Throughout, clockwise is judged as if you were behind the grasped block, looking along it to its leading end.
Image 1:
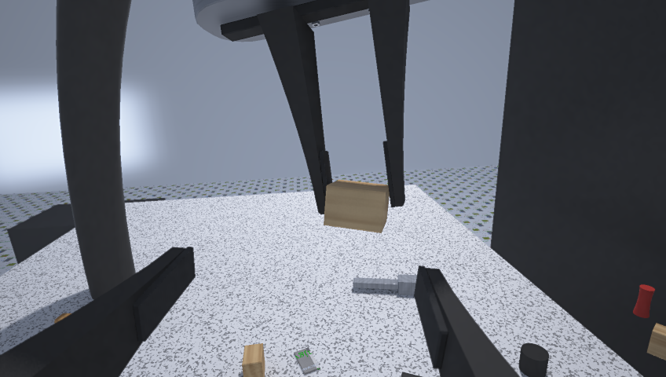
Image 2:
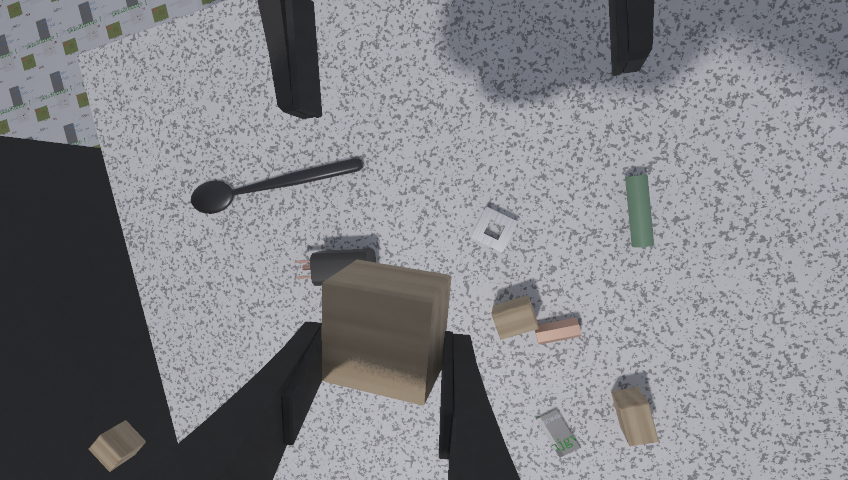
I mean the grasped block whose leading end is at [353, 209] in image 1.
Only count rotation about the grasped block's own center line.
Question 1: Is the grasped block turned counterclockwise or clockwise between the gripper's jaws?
Counterclockwise
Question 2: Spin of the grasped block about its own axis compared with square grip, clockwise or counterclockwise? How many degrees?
Counterclockwise, 13°
